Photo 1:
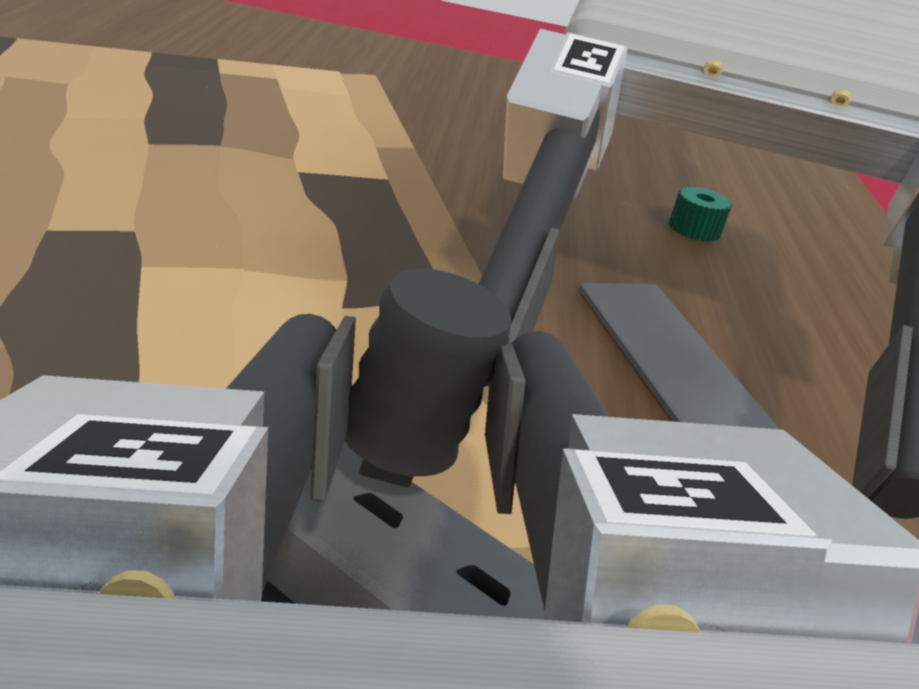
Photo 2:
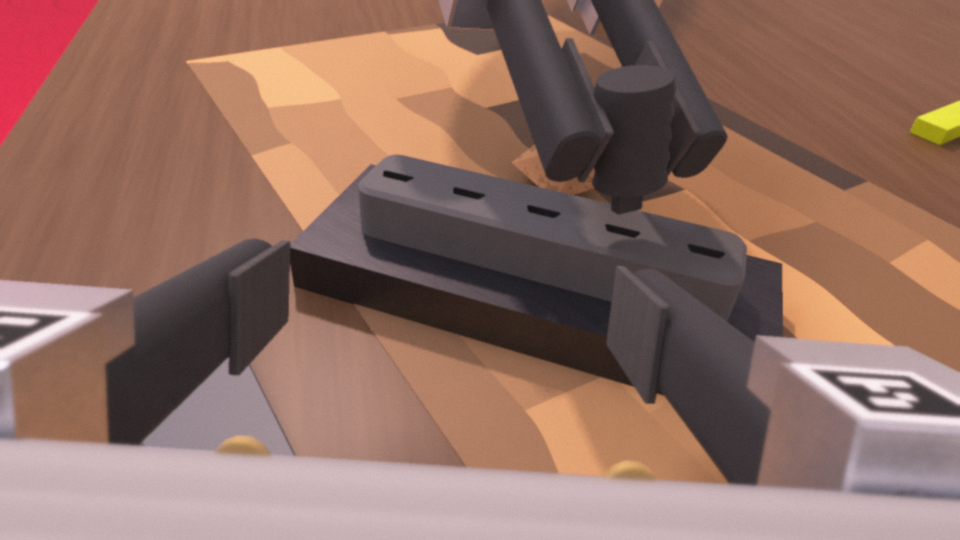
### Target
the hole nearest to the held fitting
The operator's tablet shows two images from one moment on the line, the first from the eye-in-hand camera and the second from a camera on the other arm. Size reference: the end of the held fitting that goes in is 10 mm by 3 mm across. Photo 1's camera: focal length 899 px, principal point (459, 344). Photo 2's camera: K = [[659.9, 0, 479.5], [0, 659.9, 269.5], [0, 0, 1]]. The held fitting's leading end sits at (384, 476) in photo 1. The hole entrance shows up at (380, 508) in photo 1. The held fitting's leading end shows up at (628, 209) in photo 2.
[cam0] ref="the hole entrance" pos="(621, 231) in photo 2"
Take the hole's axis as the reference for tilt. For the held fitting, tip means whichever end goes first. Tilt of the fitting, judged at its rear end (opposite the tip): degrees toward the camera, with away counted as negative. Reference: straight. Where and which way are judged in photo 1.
3°

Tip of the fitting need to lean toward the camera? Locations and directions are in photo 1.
Yes

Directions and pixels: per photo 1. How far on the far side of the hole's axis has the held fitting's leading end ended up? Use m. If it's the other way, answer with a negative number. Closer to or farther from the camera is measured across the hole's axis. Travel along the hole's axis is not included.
0.000

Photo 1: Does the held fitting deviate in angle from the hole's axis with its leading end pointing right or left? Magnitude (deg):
Left, 8°

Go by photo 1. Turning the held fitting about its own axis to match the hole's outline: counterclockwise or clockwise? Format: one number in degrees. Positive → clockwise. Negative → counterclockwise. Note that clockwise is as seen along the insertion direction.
35

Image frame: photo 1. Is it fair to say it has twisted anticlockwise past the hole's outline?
Yes
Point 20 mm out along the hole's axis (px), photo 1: (394, 427)
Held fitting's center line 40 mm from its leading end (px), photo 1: (448, 308)
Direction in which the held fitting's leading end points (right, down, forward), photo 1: [-0.31, 0.77, 0.56]
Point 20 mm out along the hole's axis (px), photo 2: (635, 175)
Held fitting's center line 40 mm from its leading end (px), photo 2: (634, 83)
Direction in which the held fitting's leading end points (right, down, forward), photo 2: [0.09, 0.79, 0.61]
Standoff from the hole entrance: 0.008 m
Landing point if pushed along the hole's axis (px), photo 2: (622, 231)
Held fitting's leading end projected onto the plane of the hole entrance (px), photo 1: (379, 507)
